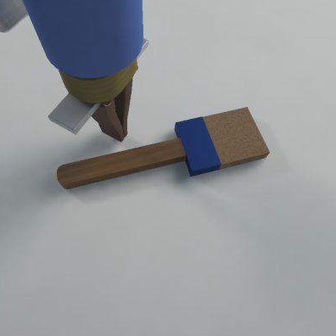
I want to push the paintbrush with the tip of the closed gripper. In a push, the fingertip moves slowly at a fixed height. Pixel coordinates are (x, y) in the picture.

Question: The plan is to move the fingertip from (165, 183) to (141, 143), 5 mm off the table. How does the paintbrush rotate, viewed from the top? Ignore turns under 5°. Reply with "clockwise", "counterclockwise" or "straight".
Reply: clockwise
